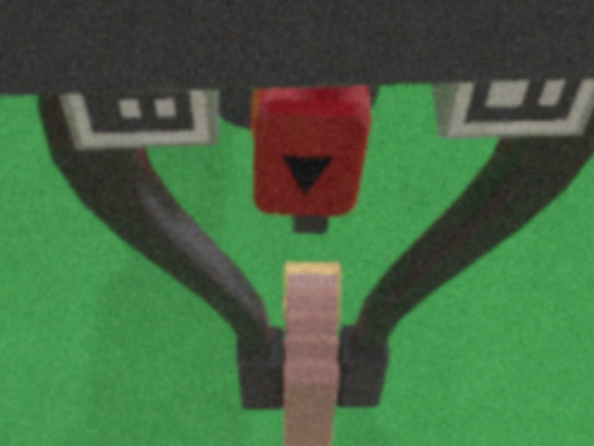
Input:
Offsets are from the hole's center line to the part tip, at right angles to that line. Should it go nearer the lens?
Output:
Yes
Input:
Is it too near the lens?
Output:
No
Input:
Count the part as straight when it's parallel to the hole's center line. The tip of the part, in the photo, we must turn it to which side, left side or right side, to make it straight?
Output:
left
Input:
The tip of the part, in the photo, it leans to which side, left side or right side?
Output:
right
